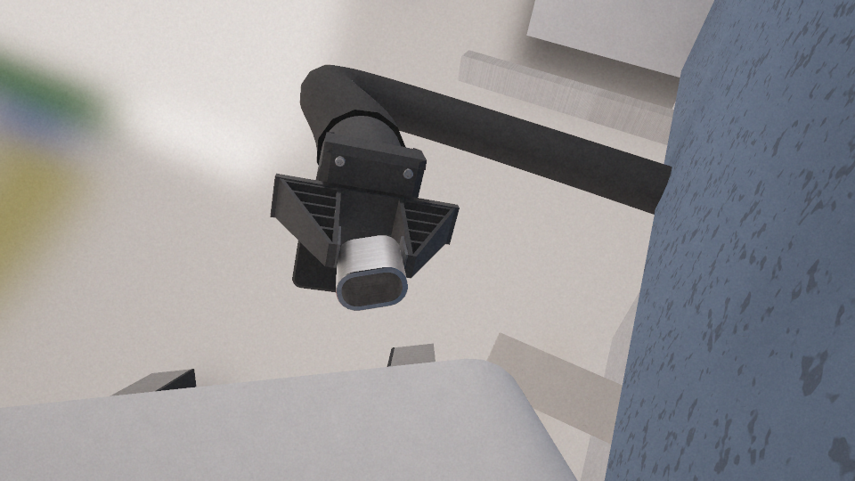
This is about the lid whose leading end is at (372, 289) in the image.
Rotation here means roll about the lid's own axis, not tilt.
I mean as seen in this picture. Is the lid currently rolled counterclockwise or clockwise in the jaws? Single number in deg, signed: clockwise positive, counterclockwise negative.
-19
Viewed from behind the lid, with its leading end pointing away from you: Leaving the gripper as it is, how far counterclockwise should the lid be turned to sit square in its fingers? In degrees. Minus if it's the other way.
19
